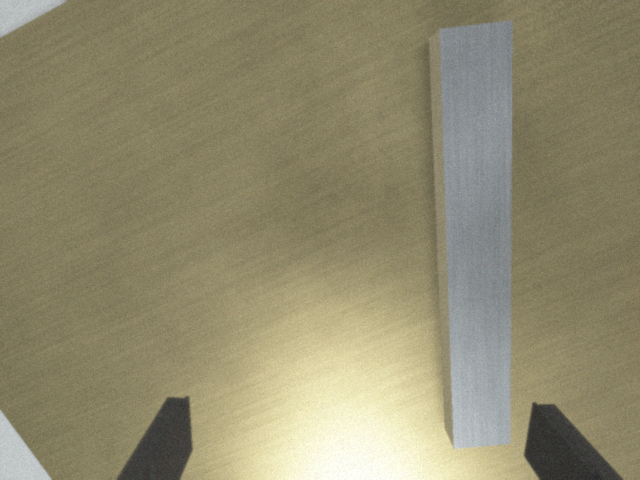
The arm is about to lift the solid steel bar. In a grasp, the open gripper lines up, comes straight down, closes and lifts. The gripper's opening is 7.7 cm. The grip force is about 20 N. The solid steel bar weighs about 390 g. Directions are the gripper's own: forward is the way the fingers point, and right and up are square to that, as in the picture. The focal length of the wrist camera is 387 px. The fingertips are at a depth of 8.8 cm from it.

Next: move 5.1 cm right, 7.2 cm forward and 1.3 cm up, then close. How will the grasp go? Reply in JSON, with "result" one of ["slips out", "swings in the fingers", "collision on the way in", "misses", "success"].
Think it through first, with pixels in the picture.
Open fingertips: (375, 273) and (566, 276)
Their height above the table: 0.5 cm
Way in: clear.
The fingers overlap it by 0.8 cm from their tips.
Width at the pads: 2.5 cm
Once gripped, the pads press on it about 5° from head-on.
Weight: about 390 g
Center of mass: (472, 257), 0.8 cm horizontally from the middle of where it's gripped
The pads can hold that.
Answer: {"result": "success"}
